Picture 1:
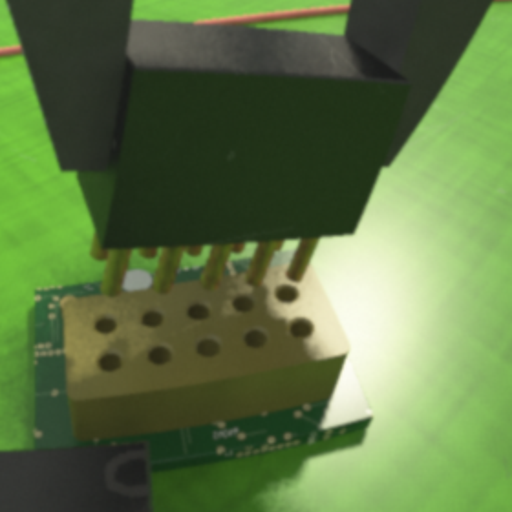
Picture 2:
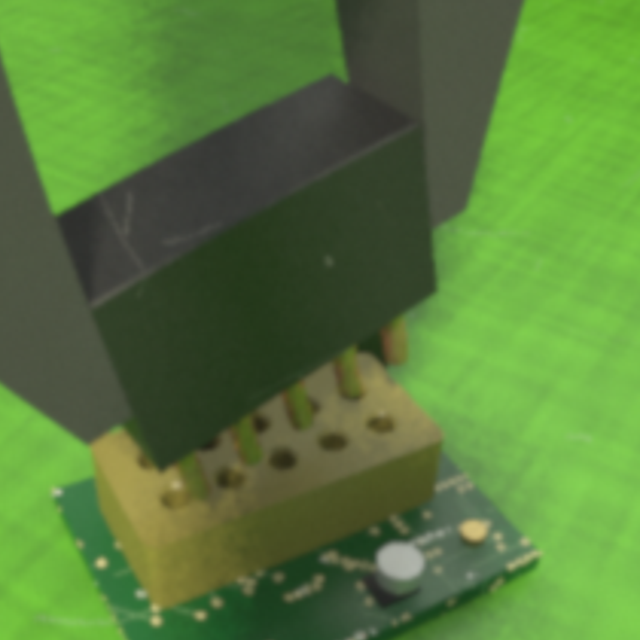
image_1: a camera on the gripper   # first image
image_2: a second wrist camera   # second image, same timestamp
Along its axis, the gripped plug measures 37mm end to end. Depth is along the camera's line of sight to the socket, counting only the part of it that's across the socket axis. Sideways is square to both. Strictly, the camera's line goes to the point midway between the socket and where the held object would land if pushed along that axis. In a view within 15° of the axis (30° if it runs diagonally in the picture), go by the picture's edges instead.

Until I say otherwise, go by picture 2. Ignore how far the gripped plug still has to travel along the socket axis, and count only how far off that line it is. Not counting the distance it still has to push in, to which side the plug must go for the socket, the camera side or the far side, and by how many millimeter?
To the far side, 3.8 mm.
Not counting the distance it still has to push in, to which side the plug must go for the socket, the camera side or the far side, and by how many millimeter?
To the far side, 3.8 mm.
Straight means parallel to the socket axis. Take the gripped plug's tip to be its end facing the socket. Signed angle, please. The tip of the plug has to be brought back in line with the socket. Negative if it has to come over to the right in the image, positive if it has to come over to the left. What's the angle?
12°
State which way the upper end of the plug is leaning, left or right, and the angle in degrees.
Left, 12 degrees
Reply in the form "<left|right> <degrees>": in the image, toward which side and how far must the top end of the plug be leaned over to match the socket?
right 12
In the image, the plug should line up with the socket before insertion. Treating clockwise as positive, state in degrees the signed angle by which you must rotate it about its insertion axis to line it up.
+7°
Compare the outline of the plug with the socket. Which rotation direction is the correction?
Clockwise
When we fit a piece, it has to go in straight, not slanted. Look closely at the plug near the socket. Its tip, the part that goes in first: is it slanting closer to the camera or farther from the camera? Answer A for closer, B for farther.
B
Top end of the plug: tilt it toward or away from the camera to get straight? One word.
away
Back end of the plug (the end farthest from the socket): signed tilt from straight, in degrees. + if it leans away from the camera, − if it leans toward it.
-7°
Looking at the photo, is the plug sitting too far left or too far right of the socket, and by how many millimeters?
Too far right, 2.0 mm
